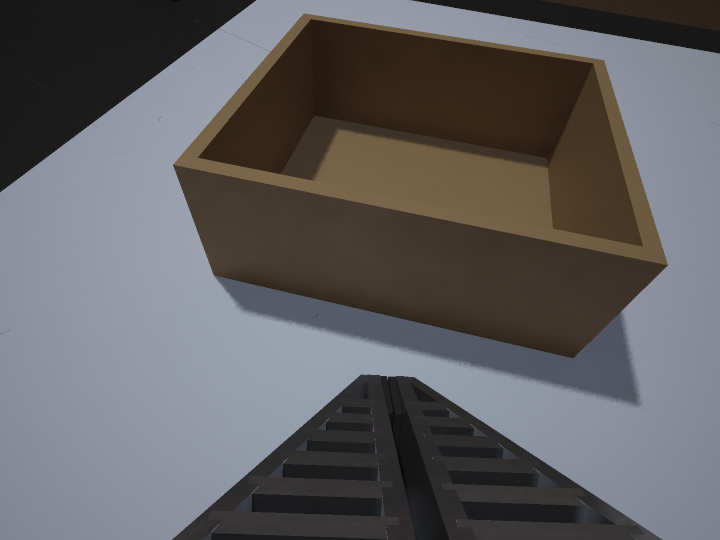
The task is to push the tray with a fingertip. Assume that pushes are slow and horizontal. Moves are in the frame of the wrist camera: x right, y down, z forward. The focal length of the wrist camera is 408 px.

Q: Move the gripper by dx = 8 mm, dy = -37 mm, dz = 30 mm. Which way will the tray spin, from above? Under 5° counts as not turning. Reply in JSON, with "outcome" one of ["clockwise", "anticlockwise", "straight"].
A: {"outcome": "straight"}
